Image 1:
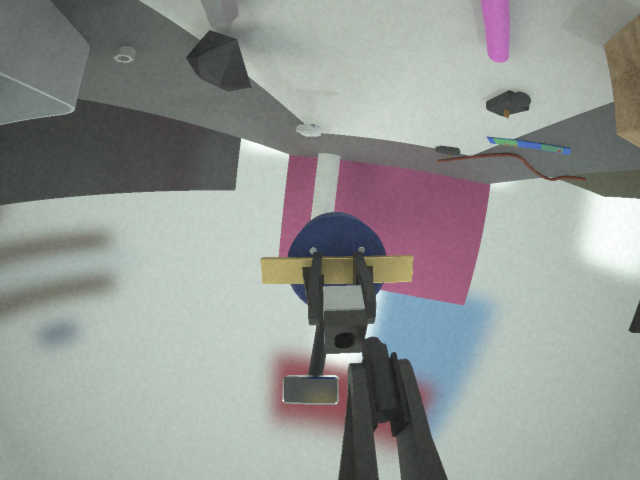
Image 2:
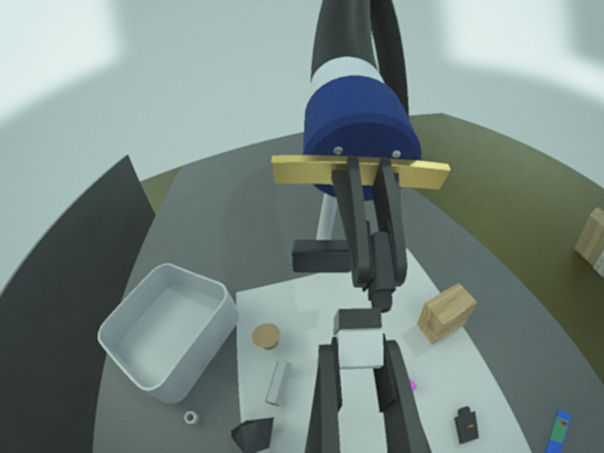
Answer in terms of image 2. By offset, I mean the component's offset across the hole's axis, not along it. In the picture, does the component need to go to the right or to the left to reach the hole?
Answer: It needs to go to the left.
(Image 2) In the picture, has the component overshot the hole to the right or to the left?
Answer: It has overshot to the right.
